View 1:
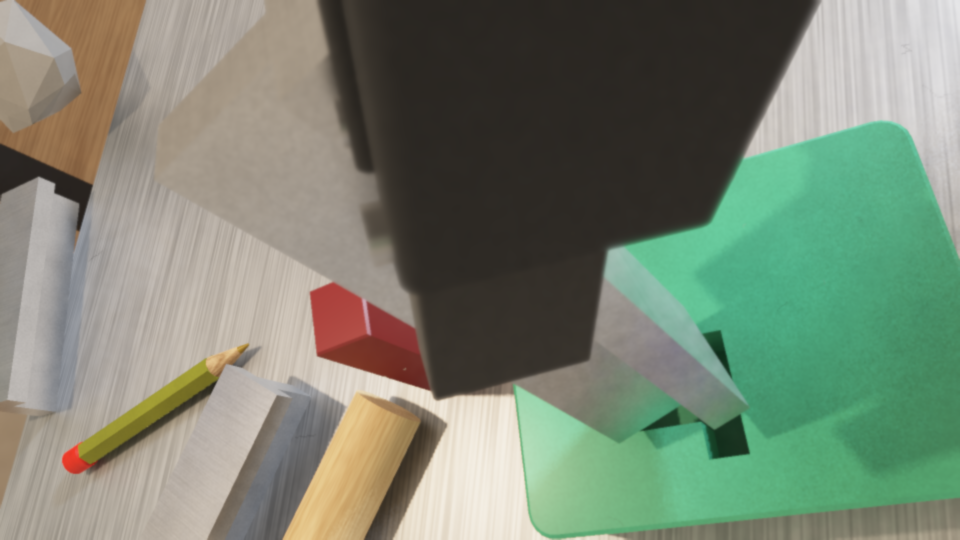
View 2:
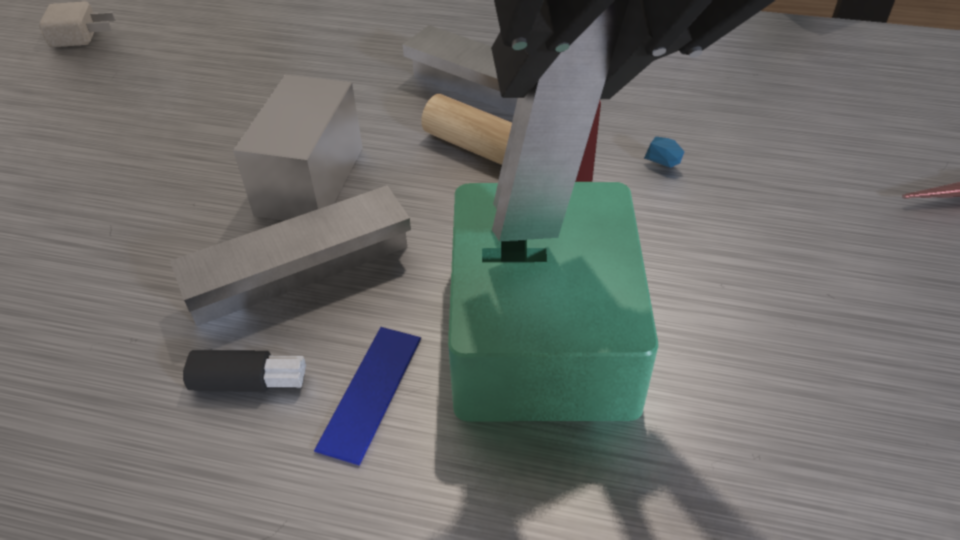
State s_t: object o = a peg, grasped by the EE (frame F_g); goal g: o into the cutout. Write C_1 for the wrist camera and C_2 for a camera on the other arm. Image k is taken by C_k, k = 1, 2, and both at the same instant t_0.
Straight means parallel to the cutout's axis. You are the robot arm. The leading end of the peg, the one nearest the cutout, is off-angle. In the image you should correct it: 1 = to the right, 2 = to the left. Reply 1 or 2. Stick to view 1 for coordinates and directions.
2

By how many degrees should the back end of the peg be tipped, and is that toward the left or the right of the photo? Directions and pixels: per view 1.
12°, toward the right.

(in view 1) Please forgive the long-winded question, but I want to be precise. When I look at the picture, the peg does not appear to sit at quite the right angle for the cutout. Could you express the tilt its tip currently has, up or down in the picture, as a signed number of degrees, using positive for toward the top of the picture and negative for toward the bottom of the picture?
-11°

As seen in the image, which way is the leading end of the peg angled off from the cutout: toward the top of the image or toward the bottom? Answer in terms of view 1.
bottom
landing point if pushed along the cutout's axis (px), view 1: (669, 396)
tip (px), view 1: (660, 389)
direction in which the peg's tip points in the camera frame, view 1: [0.60, 0.43, 0.68]
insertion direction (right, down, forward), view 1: [0.42, 0.30, 0.85]

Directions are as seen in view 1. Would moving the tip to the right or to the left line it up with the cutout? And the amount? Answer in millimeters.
0 mm

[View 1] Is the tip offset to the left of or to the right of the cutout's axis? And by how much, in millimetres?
0 mm

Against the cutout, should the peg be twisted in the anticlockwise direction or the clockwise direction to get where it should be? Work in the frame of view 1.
clockwise

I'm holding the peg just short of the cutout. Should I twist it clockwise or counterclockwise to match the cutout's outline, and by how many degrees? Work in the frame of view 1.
Clockwise, 20 degrees.
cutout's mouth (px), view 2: (513, 239)
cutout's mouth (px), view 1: (671, 400)

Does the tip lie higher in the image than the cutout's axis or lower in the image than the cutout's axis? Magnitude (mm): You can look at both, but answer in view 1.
higher, 1 mm
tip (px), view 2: (516, 221)
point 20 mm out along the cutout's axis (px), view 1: (653, 386)
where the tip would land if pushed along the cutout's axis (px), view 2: (516, 238)
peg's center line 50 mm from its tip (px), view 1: (531, 292)
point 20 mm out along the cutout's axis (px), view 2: (514, 204)

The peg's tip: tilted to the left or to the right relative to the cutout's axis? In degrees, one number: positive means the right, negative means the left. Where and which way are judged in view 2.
-11

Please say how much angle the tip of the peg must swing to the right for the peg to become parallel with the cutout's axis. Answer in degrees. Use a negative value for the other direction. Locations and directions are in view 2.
11
